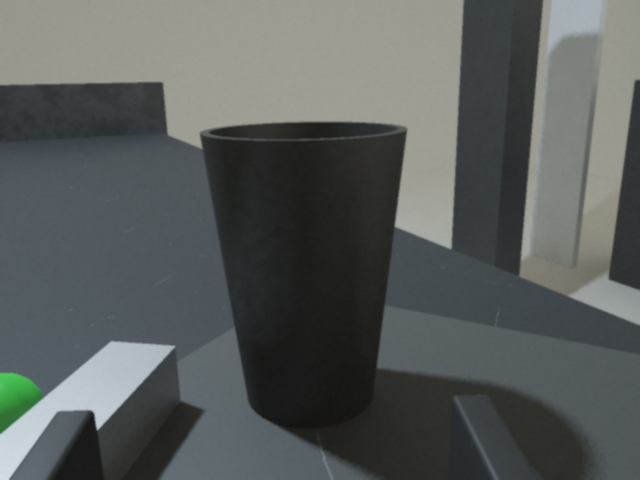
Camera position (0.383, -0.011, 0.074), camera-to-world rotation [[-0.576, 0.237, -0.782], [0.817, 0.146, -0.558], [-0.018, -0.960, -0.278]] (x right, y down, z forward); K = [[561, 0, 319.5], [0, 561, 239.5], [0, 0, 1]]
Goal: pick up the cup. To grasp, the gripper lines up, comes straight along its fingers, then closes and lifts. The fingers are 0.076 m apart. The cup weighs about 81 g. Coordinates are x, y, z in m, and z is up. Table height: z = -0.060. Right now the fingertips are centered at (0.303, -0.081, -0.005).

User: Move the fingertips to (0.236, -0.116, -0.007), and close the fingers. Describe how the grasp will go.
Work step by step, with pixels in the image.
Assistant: Open fingertips: (211, 322) and (429, 314)
Their height above the table: 0.053 m
Way in: clear.
Between the pads: nothing. They close 0.006 m short of it.
Answer: The fingers miss it, and close on air.
